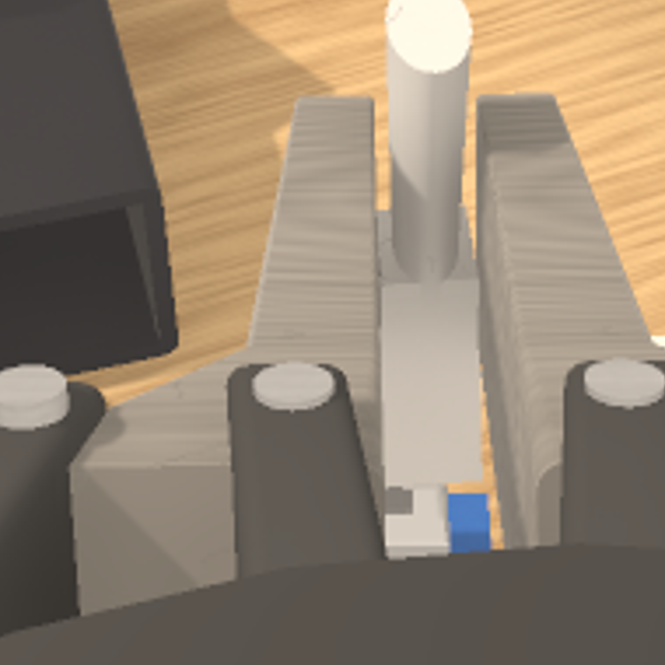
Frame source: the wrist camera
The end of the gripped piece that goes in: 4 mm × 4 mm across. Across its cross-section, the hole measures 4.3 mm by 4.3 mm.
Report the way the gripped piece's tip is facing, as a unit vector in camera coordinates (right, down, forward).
[0.03, 0.74, 0.68]
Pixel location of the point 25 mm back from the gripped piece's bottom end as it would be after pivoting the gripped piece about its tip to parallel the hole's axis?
(423, 295)
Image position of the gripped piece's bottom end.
(420, 471)
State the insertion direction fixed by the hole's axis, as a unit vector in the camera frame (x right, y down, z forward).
[0.03, 0.74, 0.68]
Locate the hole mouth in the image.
(390, 495)
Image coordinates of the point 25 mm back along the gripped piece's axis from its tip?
(423, 295)
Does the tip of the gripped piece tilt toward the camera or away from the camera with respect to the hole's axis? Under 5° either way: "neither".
neither
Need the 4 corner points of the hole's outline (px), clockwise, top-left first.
(367, 477), (412, 476), (413, 513), (368, 514)
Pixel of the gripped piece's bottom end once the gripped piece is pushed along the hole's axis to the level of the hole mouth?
(420, 501)
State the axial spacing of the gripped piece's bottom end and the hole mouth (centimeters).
0.46 cm
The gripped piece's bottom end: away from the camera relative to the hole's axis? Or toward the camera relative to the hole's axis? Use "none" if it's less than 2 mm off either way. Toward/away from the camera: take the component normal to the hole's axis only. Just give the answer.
none
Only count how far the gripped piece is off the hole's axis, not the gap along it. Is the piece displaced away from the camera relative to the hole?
No
